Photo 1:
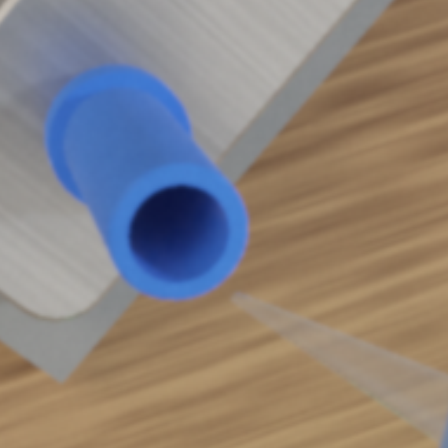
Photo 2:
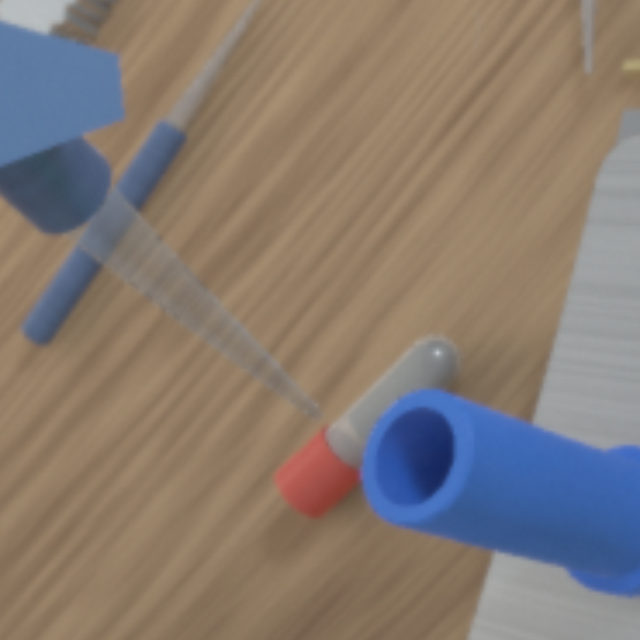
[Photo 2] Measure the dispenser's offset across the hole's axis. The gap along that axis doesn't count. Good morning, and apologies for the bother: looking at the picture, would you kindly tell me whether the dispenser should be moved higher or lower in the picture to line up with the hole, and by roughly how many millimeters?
Lower, by 1 mm
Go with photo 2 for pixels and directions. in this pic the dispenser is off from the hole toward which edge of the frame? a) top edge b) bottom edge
a
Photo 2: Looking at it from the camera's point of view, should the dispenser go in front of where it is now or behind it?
behind
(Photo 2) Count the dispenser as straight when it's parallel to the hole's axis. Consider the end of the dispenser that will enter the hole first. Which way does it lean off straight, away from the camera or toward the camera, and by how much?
Away from the camera, 9°
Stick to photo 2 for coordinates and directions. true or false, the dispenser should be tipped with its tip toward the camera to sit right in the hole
true
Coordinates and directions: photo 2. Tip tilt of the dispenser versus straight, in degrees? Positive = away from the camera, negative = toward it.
+9°
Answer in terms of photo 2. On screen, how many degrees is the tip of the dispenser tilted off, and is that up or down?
13°, down
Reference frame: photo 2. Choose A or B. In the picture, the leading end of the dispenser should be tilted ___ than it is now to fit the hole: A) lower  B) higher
B
